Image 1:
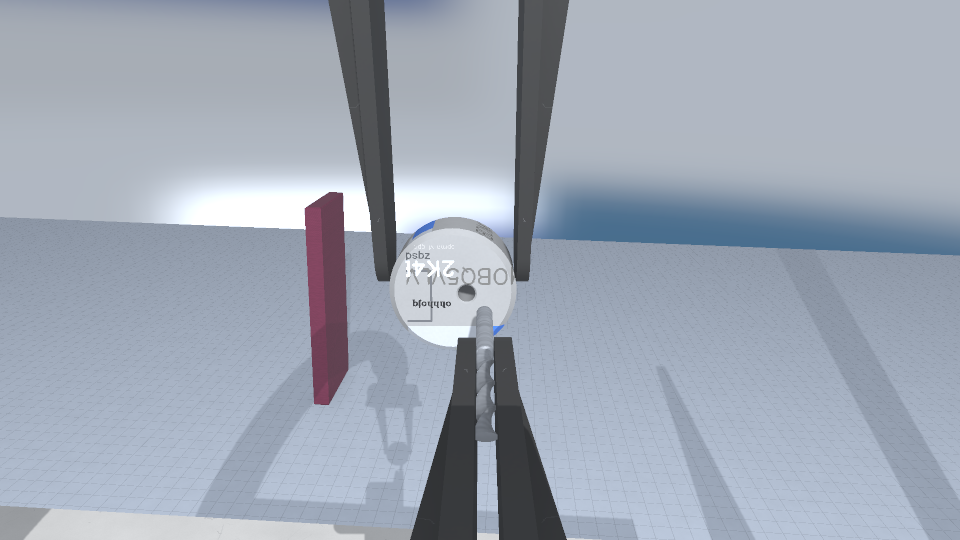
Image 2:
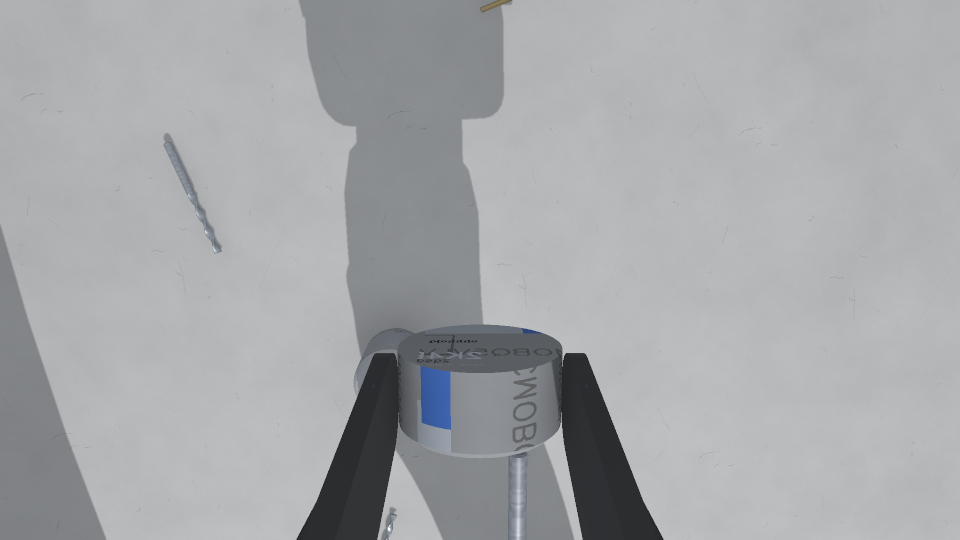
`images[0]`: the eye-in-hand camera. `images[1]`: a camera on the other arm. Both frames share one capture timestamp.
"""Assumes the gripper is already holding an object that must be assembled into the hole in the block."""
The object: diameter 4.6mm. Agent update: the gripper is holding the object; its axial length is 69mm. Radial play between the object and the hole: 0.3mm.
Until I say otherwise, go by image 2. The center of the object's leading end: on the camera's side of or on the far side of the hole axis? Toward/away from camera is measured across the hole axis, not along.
far side
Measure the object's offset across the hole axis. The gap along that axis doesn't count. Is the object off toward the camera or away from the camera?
away from the camera
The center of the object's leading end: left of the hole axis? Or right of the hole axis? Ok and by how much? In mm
right, 5.1 mm
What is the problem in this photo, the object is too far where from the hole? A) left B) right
B
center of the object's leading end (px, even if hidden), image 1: (484, 313)
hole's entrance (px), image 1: (466, 293)
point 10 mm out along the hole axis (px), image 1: (465, 304)
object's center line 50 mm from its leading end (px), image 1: (485, 390)
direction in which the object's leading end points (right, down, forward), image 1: [0.00, -0.27, 0.96]
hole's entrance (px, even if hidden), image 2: (497, 423)
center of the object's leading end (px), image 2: (518, 452)
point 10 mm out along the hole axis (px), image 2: (496, 462)
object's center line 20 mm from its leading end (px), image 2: (517, 526)
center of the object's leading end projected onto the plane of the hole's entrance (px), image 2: (518, 418)
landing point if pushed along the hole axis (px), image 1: (484, 303)
